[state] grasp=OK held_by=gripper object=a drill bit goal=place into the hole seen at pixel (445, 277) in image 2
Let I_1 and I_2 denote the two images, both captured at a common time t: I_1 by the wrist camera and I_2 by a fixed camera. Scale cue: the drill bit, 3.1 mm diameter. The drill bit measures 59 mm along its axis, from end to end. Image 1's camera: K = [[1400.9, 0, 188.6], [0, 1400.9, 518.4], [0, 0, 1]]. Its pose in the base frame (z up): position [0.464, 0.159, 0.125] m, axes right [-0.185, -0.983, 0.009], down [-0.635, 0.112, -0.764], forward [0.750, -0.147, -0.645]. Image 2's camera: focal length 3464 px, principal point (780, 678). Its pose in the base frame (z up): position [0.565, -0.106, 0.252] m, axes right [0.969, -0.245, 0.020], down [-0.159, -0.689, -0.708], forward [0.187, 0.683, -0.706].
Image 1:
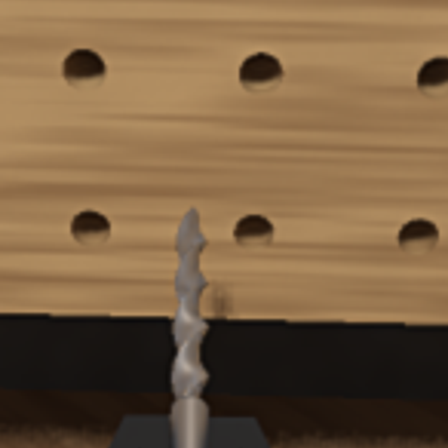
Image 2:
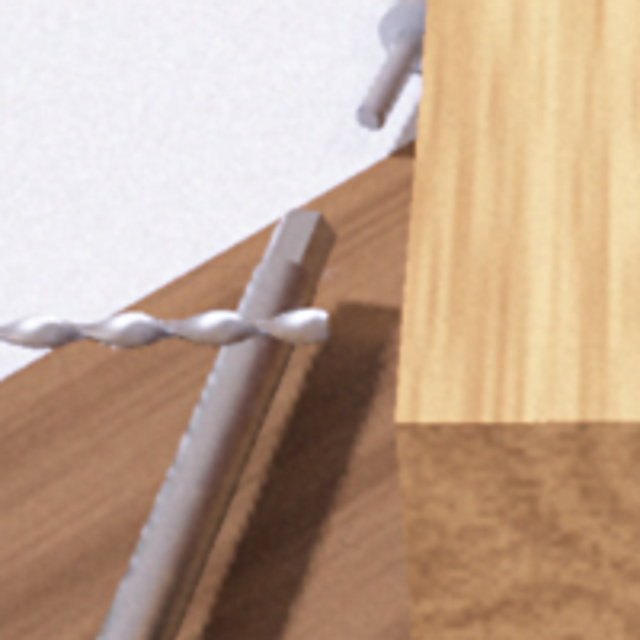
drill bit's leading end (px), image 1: (192, 221)
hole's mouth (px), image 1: (261, 74)
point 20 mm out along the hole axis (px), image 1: (262, 163)
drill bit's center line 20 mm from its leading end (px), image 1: (191, 330)
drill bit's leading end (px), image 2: (327, 326)
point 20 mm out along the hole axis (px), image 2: (209, 277)
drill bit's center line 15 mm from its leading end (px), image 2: (156, 330)
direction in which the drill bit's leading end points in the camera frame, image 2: [1.00, -0.02, 0.05]
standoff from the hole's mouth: 11.2 mm
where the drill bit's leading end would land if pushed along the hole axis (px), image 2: (454, 326)
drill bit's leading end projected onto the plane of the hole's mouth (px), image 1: (195, 170)
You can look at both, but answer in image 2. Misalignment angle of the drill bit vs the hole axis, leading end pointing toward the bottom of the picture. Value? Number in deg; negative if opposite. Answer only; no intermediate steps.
-1.0
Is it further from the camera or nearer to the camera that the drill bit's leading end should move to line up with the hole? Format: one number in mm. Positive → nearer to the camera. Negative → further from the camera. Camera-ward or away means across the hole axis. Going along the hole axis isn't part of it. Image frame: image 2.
11.8
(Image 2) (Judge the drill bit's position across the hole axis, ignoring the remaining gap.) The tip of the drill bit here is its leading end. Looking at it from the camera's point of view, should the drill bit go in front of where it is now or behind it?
front
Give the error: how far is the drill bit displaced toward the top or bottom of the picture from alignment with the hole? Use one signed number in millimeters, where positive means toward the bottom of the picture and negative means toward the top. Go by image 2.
+4.3 mm
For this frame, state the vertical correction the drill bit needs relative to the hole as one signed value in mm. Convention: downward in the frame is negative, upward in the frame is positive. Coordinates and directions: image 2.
+4.3 mm
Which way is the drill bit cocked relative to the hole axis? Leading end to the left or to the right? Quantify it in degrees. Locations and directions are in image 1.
left, 1.5°
